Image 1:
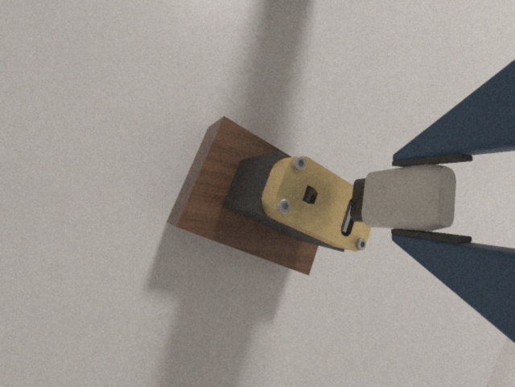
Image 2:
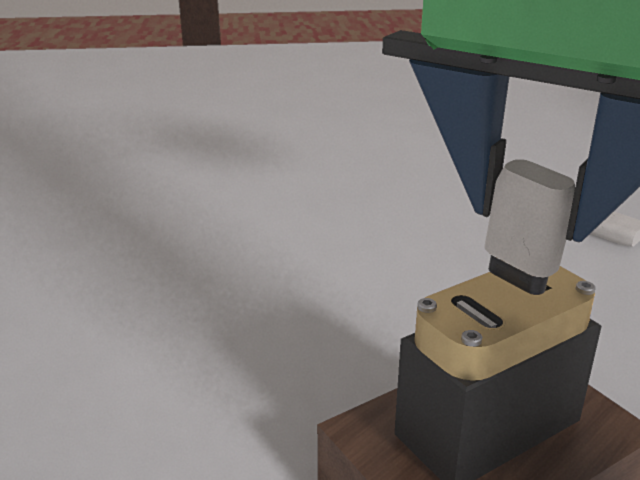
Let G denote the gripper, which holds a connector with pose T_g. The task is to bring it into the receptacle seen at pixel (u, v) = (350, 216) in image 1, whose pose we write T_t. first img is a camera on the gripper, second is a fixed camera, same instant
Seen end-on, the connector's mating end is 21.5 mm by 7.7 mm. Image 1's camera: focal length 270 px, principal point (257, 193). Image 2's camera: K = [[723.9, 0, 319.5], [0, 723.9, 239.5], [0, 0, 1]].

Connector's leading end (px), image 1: (356, 200)
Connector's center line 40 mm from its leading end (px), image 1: (445, 196)
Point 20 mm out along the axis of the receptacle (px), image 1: (382, 220)
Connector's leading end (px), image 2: (516, 279)
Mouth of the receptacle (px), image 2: (476, 311)
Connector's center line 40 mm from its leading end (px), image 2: (538, 175)
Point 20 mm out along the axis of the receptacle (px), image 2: (482, 262)
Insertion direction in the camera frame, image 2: [0.00, 0.87, 0.49]
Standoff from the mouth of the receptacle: 12.1 mm
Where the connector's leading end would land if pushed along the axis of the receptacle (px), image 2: (511, 308)
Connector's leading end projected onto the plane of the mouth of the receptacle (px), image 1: (338, 199)
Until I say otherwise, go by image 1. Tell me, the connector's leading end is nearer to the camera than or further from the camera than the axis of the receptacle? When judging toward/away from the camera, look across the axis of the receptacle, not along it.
Nearer
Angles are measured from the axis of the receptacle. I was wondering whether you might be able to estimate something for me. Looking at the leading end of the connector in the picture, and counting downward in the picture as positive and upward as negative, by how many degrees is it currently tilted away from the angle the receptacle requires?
+3°
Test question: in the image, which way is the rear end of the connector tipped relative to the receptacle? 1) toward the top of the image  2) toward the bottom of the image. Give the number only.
1
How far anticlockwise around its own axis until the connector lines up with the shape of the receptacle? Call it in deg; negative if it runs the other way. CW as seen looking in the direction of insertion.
-10
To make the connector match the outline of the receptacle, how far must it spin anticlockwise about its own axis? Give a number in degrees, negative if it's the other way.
-10
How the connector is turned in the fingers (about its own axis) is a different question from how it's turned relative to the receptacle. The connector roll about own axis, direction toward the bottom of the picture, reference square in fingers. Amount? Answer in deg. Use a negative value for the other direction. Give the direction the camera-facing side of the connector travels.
-12
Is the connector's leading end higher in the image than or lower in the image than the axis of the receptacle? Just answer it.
Higher
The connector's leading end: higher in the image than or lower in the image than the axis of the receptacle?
Higher
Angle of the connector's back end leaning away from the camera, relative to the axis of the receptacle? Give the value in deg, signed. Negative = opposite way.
1
